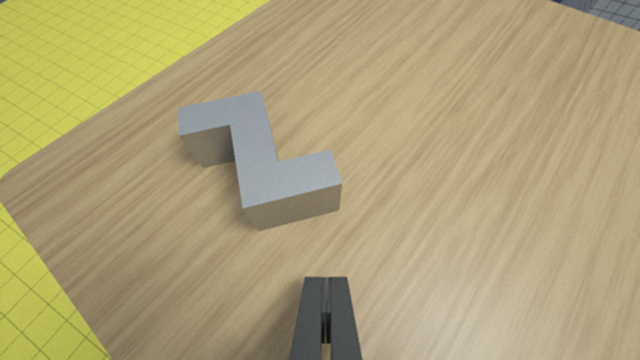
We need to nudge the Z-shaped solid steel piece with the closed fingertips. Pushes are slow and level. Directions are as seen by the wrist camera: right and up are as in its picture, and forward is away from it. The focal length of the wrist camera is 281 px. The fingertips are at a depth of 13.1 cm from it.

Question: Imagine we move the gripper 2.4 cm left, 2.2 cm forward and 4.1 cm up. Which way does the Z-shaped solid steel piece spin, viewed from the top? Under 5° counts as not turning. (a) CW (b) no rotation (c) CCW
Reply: b

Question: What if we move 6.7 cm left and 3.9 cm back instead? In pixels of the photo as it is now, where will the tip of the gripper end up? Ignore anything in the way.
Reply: [124, 338]

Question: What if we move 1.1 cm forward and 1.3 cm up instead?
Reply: [325, 257]

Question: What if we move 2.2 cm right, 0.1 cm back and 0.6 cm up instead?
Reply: [373, 279]

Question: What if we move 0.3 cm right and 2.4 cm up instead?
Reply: [331, 241]
